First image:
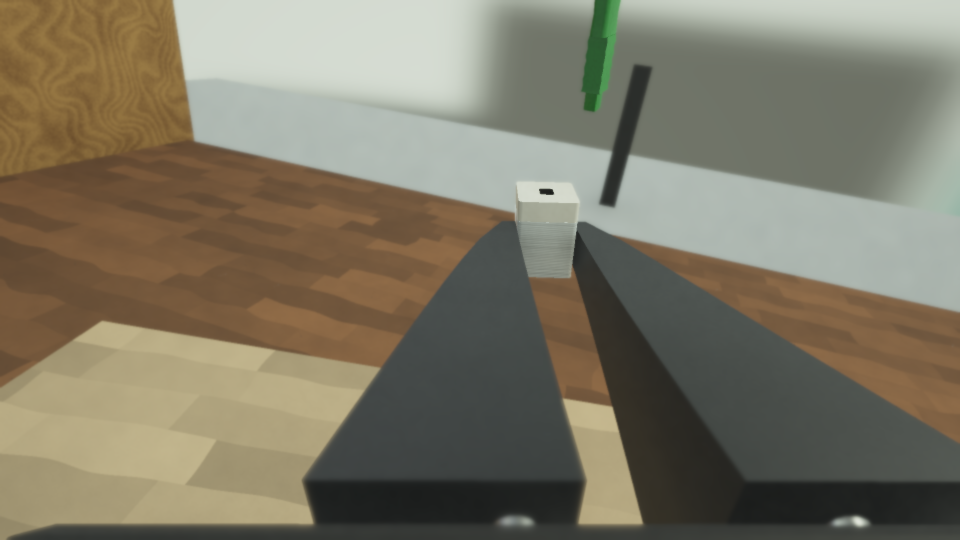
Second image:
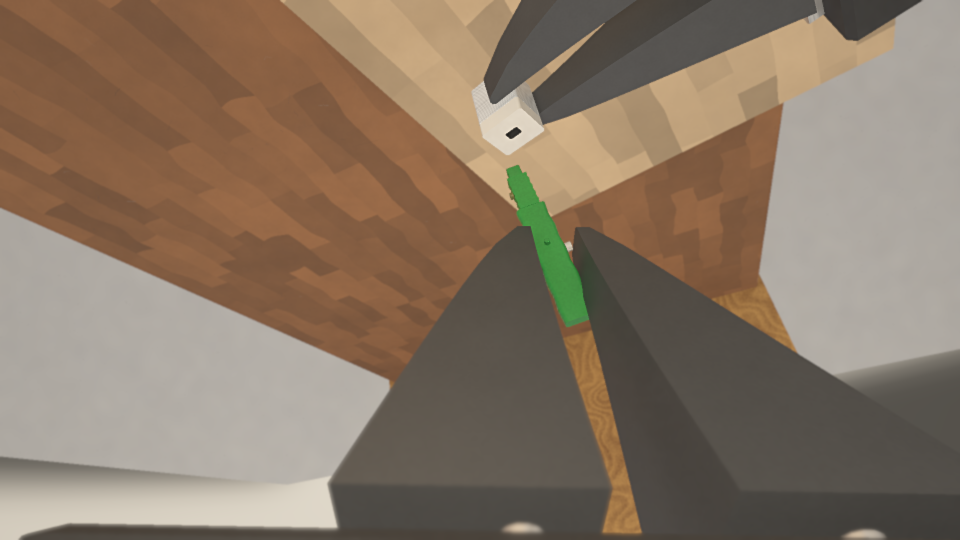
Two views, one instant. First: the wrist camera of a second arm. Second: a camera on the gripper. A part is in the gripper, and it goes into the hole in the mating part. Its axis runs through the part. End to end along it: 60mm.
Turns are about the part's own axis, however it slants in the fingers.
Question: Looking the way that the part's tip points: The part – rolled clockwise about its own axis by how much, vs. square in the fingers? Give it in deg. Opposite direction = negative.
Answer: -12

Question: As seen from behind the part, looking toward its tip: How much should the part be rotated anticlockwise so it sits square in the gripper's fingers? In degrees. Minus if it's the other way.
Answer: -12

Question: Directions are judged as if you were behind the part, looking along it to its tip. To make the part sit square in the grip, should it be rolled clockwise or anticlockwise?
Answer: Clockwise
